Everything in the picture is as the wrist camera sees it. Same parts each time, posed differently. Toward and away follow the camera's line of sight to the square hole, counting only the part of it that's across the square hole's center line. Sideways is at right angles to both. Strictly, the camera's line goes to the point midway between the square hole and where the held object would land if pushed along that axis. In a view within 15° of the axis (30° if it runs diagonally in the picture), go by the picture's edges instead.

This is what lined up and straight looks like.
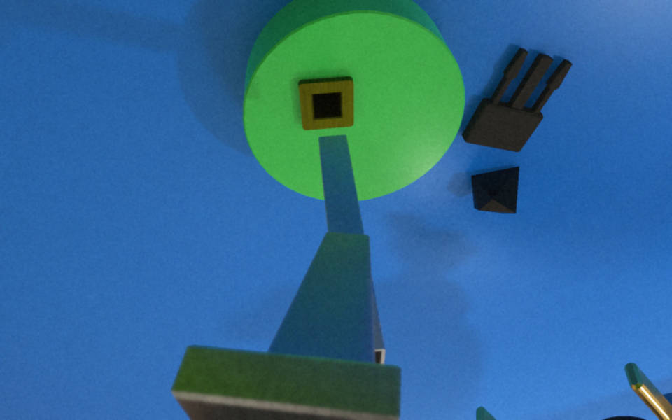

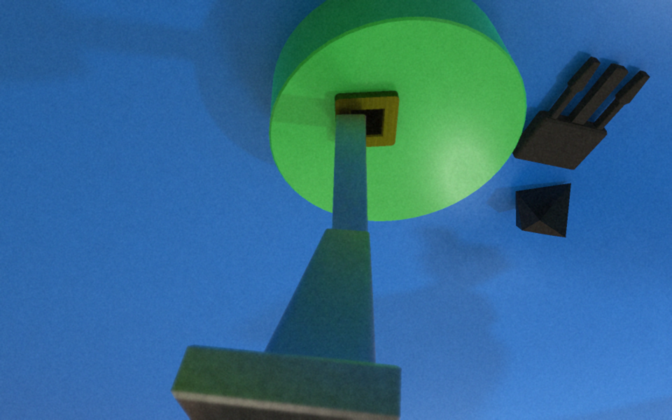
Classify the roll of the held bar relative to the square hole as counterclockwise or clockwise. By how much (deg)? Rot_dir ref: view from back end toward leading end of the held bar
0.0°
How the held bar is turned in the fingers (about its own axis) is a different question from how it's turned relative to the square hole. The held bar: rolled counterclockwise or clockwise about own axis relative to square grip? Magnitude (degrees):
Clockwise, 0.5°
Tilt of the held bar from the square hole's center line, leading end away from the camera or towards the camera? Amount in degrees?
Towards, 4.6°
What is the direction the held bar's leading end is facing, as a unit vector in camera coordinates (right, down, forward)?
[0.02, -0.81, 0.58]

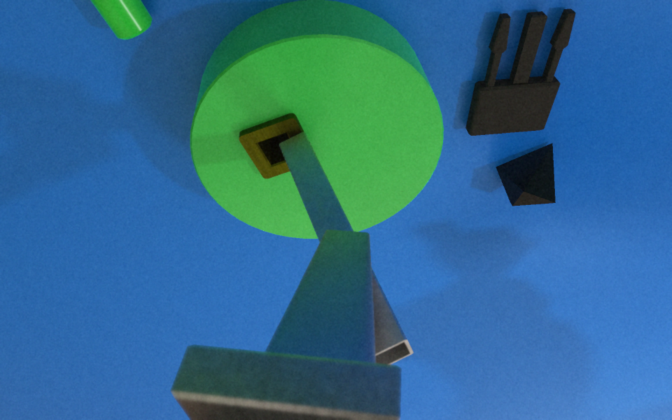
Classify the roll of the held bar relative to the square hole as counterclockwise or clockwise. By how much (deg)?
Clockwise, 0.8°
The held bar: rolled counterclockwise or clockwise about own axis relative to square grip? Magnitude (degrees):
Counterclockwise, 17.1°
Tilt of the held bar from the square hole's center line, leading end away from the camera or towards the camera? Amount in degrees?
Towards, 0.8°
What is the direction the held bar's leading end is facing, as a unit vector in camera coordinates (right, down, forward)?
[-0.33, -0.70, 0.64]

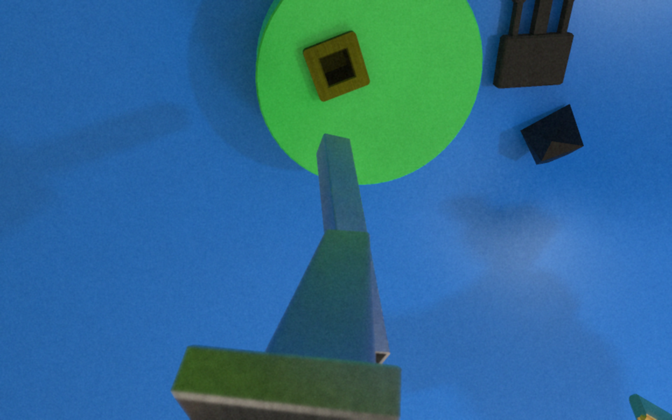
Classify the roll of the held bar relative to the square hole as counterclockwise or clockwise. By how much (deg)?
Clockwise, 35.7°
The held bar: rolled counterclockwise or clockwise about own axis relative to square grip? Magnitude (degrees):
Clockwise, 20.2°
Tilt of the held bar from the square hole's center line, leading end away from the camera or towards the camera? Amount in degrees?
Towards, 12.8°
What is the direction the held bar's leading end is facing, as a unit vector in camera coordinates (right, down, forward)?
[-0.09, -0.72, 0.69]

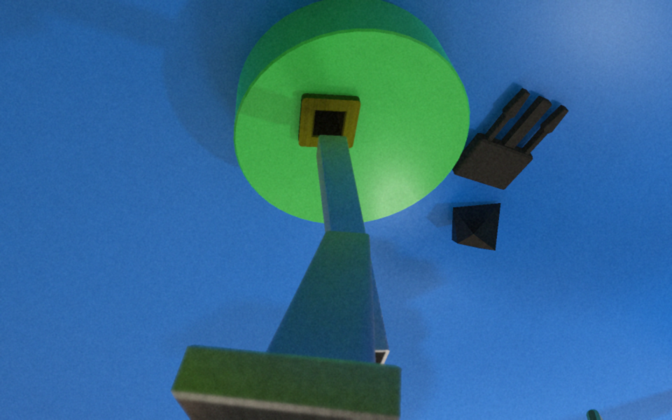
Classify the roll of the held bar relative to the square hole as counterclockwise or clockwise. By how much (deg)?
Clockwise, 0.6°
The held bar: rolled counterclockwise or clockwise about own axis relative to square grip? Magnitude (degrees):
Clockwise, 9.5°
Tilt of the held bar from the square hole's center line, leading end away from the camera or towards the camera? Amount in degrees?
0.0°
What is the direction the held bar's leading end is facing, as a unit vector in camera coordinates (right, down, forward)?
[-0.10, -0.71, 0.69]
